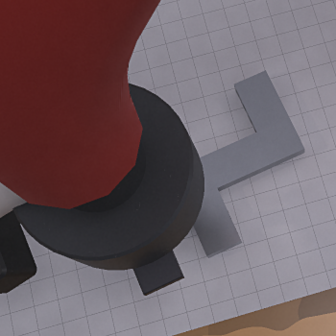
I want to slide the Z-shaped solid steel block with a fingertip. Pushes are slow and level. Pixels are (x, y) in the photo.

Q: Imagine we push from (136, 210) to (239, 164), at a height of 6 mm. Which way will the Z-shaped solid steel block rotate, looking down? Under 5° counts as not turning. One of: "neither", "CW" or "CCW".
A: neither
